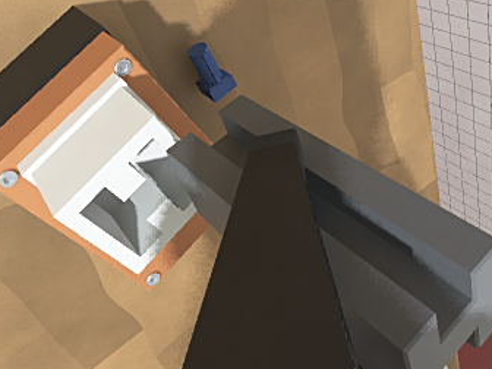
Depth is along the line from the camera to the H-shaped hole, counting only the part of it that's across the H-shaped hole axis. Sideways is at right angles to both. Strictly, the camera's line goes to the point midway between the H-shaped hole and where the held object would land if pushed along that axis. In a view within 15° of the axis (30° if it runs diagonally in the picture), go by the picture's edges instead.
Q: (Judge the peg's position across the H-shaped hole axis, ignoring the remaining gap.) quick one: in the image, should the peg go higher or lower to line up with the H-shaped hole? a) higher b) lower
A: b

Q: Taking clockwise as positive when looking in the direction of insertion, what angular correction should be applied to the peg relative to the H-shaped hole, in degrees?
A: -14°

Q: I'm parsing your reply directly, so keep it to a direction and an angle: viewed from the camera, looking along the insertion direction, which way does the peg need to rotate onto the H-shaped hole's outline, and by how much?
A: counterclockwise 14°

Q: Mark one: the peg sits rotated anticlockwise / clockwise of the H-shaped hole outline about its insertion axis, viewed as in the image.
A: clockwise

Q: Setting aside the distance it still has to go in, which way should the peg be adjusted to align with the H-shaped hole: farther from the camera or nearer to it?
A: Nearer

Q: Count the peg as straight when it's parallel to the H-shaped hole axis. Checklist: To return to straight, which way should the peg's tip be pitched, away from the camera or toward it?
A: The tip should be pitched 2° away from the camera.

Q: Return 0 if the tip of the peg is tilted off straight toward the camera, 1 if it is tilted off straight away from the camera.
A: 0

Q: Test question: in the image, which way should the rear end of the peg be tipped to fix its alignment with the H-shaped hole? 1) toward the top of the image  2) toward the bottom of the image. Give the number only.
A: 2
